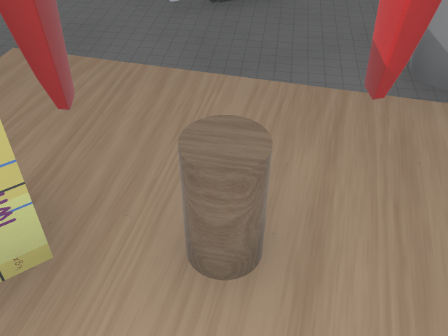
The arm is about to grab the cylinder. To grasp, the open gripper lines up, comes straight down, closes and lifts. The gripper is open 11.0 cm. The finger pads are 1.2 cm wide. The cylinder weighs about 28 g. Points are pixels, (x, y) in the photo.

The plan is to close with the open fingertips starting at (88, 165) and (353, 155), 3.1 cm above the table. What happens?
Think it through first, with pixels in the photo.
Way in: clear.
The fingers overlap it by 2.6 cm from their tips.
They meet a corner or a slope.
That's too steep for friction to hold.
Answer: It slips out as the fingers close.
